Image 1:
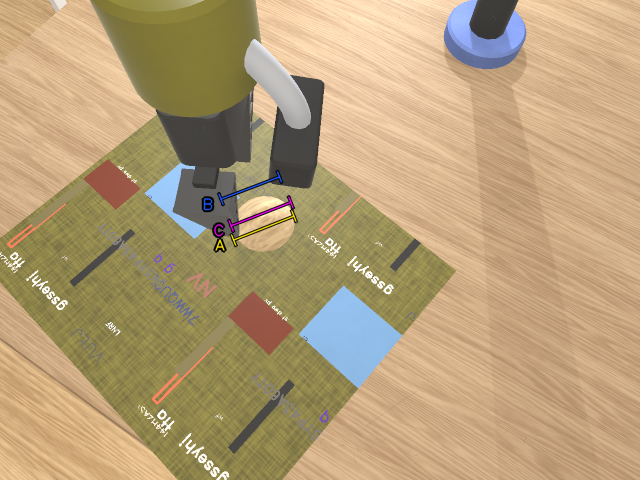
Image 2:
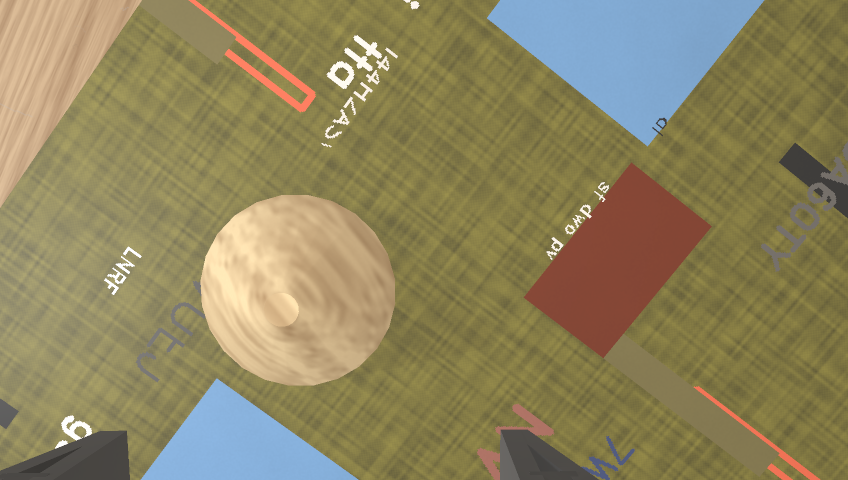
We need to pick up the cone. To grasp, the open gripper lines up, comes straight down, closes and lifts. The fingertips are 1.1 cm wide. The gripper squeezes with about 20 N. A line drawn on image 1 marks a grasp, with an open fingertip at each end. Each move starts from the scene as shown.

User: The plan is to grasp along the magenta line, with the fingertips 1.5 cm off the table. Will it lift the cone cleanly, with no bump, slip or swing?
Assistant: No.

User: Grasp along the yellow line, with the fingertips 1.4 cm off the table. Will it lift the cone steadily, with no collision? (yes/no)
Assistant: no
